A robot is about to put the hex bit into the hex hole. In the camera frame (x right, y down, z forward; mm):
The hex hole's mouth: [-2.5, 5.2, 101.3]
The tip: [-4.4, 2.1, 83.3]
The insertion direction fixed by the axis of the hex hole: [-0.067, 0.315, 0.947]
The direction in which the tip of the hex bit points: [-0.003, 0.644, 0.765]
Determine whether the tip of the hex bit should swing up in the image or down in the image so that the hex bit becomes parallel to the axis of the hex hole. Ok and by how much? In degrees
up, 22°
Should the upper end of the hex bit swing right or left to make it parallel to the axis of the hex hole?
right
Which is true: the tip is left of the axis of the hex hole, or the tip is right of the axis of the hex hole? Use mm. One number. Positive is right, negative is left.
-3.0
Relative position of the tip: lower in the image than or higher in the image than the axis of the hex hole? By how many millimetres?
lower, 2.8 mm
